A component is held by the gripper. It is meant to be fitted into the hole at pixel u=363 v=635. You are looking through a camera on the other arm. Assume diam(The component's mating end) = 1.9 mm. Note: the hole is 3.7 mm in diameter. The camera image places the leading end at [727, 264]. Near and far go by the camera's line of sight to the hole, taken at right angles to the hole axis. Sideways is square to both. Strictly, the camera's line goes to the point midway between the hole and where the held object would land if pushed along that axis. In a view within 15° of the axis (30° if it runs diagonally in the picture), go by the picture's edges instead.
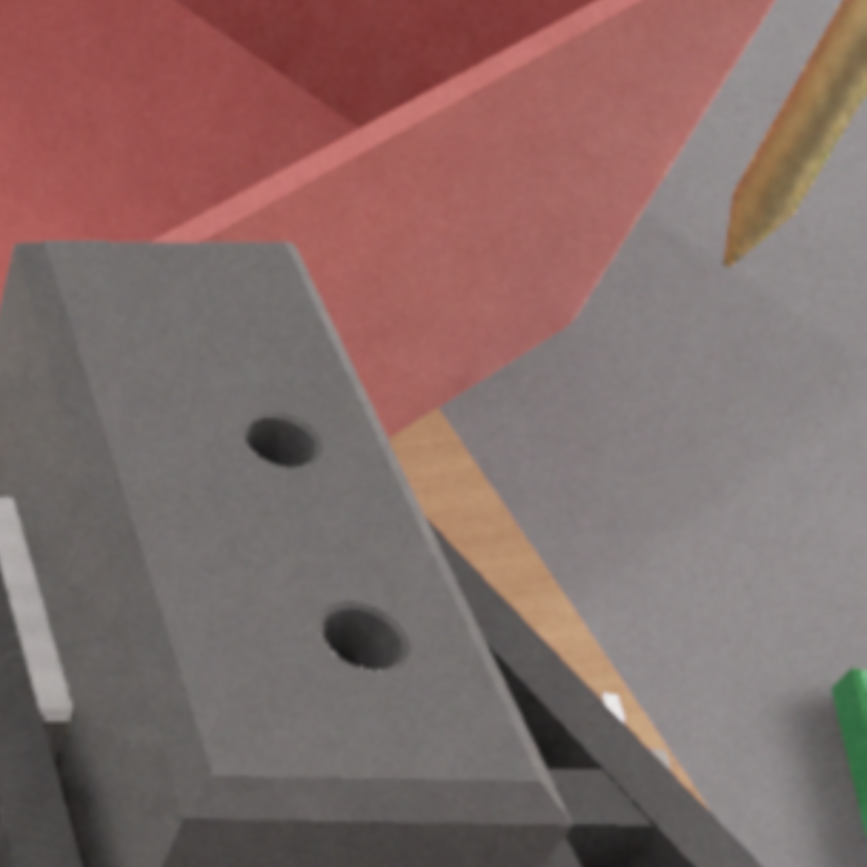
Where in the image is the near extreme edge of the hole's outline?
[350, 659]

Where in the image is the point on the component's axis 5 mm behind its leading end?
[791, 155]

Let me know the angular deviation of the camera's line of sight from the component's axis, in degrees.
56°

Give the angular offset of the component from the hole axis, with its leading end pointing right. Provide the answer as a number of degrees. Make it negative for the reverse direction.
0

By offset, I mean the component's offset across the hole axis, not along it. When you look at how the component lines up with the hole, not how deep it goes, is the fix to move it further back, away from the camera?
Yes

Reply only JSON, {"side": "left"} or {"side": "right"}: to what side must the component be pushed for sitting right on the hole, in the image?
{"side": "left"}

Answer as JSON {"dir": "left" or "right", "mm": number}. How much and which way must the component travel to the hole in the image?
{"dir": "left", "mm": 5}
